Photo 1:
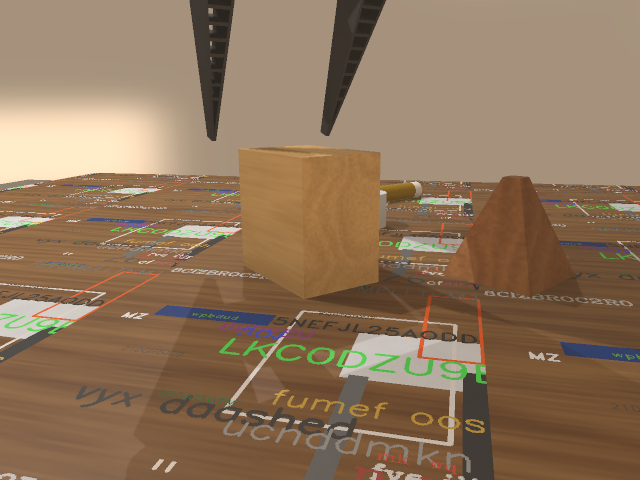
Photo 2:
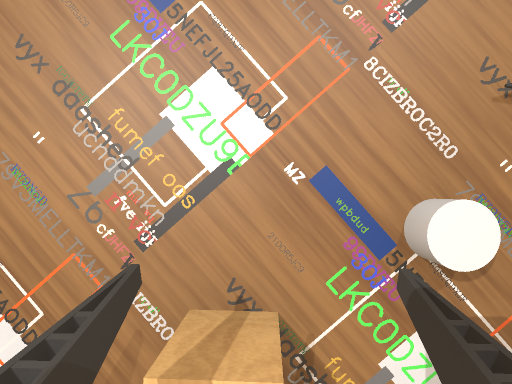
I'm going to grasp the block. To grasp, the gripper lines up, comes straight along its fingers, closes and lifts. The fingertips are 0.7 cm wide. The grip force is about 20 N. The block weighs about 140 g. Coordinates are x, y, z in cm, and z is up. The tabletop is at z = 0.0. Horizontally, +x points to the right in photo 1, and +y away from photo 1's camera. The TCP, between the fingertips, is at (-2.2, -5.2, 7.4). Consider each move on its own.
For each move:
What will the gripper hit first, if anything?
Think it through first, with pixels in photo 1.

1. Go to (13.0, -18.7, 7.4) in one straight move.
Path of the gripper's tip: (271, 136) to (600, 149)
Height above the table: 7.4 cm to 7.4 cm
Nothing is in the way.
Answer: Nothing

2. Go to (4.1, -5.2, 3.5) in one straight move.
Path of the gripper's tip: (271, 136) to (365, 193)
Height above the table: 7.4 cm to 3.5 cm
After 4.8 cm, a finger hits the block at (289, 146).
Answer: The block

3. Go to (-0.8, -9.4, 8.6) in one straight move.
Path of the gripper's tip: (271, 136) to (288, 120)
Height above the table: 7.4 cm to 8.6 cm
Nothing is in the way.
Answer: Nothing
